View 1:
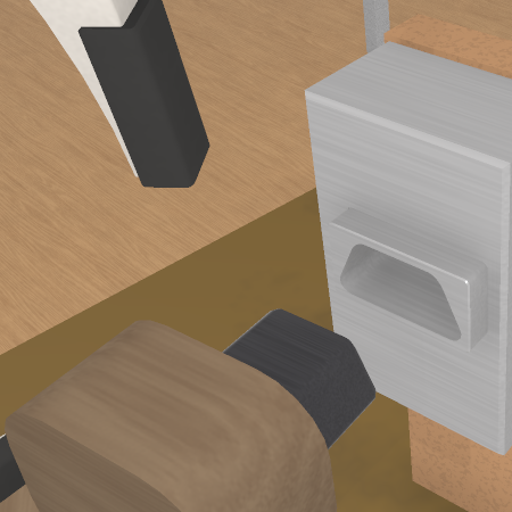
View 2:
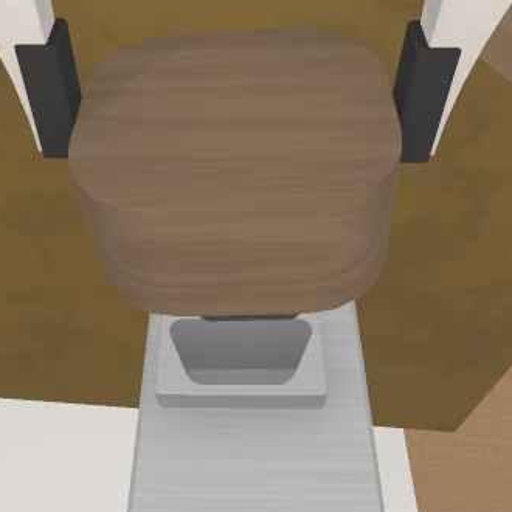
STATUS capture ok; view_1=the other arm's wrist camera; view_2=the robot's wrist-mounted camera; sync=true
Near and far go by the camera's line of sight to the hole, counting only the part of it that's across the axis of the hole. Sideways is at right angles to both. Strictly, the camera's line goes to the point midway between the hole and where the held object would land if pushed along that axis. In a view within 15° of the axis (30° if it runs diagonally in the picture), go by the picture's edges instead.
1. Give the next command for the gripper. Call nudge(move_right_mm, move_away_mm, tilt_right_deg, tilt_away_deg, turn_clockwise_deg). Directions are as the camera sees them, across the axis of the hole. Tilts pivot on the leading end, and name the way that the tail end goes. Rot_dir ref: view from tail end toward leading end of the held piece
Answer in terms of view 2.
nudge(-2.7, 0.6, 2, 0, 0)
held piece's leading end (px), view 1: [316, 346]
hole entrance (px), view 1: [397, 287]
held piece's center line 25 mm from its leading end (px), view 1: [241, 416]
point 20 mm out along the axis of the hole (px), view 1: [346, 333]
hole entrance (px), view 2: [240, 350]
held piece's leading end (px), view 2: [249, 293]
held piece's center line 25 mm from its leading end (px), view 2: [243, 226]
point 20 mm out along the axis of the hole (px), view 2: [238, 309]
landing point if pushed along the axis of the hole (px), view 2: [250, 352]
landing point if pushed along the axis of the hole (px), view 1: [388, 282]
